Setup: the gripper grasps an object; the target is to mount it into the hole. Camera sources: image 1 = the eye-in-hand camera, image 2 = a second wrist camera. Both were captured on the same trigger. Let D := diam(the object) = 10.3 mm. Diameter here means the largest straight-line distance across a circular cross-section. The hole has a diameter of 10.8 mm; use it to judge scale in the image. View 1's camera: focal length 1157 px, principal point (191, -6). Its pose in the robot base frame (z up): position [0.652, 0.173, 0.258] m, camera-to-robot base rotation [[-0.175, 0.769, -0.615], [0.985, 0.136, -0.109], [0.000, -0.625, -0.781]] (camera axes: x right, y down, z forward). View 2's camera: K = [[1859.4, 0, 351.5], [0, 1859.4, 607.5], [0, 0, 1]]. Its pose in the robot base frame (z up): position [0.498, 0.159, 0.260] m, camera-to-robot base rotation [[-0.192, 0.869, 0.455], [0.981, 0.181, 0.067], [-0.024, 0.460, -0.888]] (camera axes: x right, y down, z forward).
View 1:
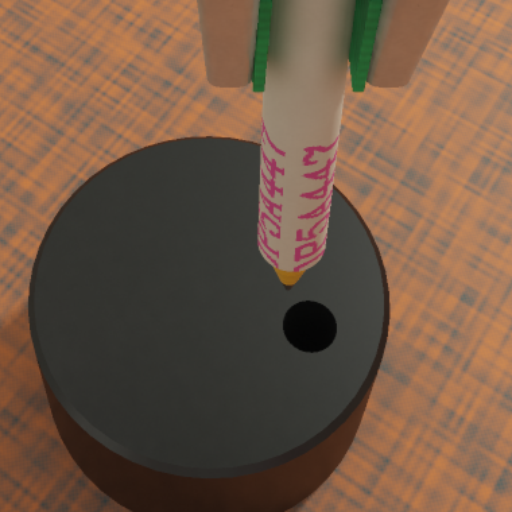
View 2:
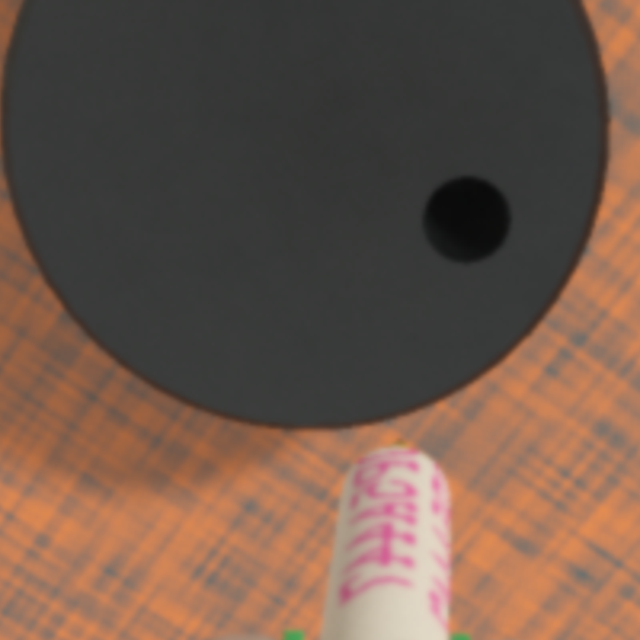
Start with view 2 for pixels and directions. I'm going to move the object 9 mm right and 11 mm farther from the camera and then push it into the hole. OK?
No. That move goes the wrong way. Swing the object's tail end 3° farther from the camera, pivoting on its leading end. Shift the object 9 mm right and 11 mm closer to the camera. Then slide it straight in.
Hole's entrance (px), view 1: (309, 326)
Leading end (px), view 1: (287, 287)
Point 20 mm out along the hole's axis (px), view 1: (318, 282)
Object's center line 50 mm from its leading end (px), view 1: (302, 107)
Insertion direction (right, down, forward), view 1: [0.00, 0.62, 0.78]
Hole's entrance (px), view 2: (466, 220)
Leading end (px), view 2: (399, 444)
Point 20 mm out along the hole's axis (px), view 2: (472, 269)
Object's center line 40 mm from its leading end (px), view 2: (387, 606)
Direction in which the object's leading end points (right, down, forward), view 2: [0.05, -0.42, 0.91]
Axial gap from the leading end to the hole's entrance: 43 mm
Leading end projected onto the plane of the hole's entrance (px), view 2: (400, 310)
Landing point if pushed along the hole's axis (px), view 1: (273, 384)
